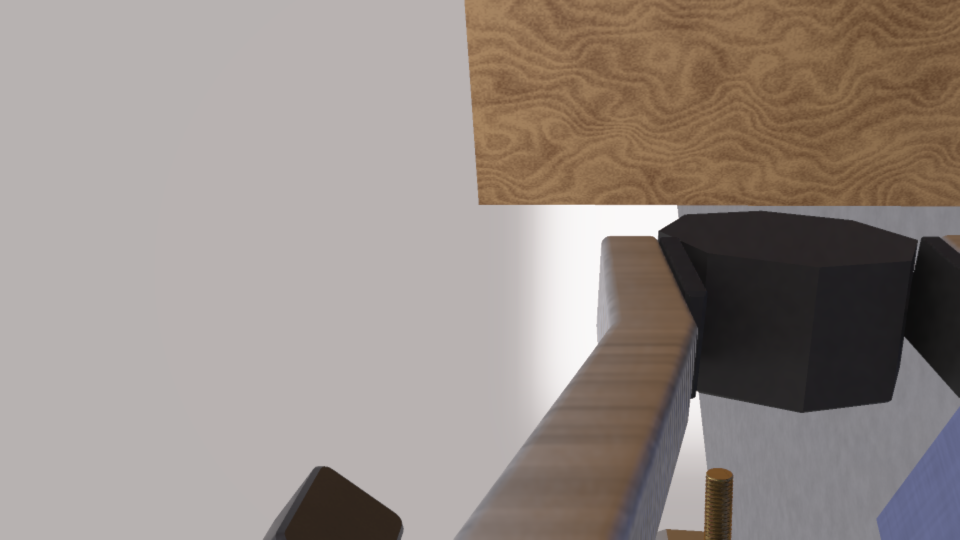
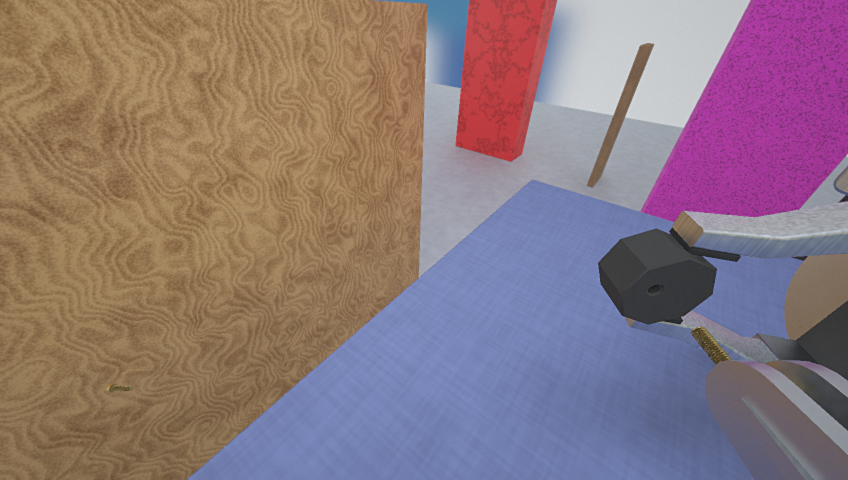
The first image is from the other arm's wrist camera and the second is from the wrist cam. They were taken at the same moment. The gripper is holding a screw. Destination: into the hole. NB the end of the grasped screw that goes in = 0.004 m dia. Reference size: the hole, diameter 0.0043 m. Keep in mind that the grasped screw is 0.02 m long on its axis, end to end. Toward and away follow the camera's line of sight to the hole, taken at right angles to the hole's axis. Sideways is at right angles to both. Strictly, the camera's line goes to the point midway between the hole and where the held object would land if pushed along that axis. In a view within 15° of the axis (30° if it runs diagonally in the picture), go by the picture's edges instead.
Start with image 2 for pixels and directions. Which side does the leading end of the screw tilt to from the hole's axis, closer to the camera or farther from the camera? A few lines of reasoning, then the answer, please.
Leading end at (697, 330)
10 mm back along its center line: (723, 362)
If it were straight, that would be at (724, 361)
The difference has a component of 0.7 px farther from the camera
At about 2.02 px/mm, that's 0.7 / 2.02 = 0.3 mm
Its tail end leans asin(0.3 / 10) = 2° that way, so its leading end points closer to the camera
=> Closer

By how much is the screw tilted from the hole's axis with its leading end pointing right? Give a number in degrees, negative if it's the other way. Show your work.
Leading end at (697, 330)
10 mm back along its center line: (723, 362)
If it were straight, that would be at (724, 361)
The difference has a component of 1.8 px left
At about 4.42 px/mm, that's 1.8 / 4.42 = 0.4 mm
Its tail end leans asin(0.4 / 10) = 2° that way, so its leading end points right
=> 2

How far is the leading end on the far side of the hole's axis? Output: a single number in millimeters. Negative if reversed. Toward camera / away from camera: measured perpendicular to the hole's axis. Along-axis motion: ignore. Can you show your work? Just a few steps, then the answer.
Image 2: leading end at (697, 330), hole at (655, 290)
Image 1: leading end at (719, 473), hole at (749, 351)
Let g be the gap along the axis, d the offset away from image 2's camera, and s the offset to the right in image 2
s ≈ 1.5 mm
In image 2 it looks 14.4 mm out along the axis: 0.82 g + 0.58 d = 14.4
In image 1 it looks -2.5 mm across the axis (right is positive): 0.82 d - 0.57 s = -2.5
Solving: g = 19.0 mm, d = -2.0 mm
=> -2.0
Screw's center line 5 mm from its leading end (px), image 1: (718, 504)
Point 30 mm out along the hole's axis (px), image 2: (724, 369)
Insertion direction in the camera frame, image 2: [0.00, -0.57, 0.82]
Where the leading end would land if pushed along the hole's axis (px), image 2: (657, 285)
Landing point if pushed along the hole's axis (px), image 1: (731, 349)
